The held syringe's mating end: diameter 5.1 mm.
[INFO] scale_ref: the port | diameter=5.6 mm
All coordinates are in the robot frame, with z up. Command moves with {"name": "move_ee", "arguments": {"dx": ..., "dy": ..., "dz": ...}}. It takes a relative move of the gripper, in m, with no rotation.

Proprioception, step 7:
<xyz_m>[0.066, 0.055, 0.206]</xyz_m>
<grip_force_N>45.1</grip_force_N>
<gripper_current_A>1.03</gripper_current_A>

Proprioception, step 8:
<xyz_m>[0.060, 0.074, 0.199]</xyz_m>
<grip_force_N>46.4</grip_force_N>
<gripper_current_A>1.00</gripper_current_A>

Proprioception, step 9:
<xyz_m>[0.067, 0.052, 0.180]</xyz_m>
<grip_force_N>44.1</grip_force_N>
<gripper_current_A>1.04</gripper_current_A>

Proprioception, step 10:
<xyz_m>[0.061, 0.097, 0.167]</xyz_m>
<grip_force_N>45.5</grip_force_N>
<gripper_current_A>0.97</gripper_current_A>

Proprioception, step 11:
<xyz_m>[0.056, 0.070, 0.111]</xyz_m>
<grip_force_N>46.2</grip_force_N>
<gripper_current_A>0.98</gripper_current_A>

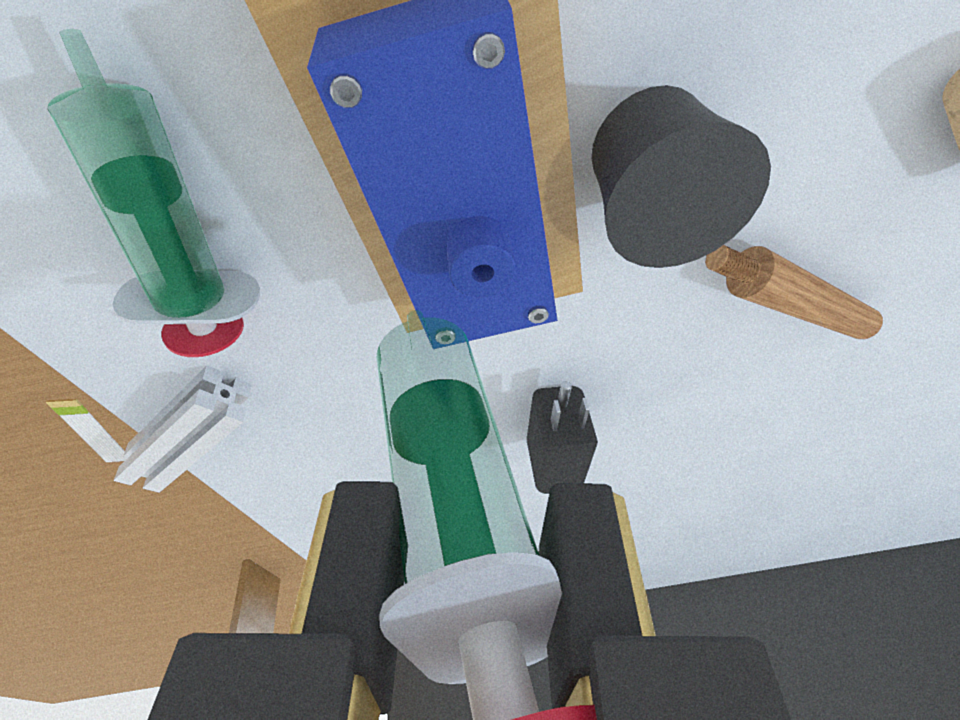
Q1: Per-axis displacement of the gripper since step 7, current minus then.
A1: [-0.010, 0.015, -0.095]

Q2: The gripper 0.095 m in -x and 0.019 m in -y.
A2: {"name": "move_ee", "arguments": {"dx": -0.095, "dy": -0.019, "dz": 0.000}}

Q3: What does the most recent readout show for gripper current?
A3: 0.98 A
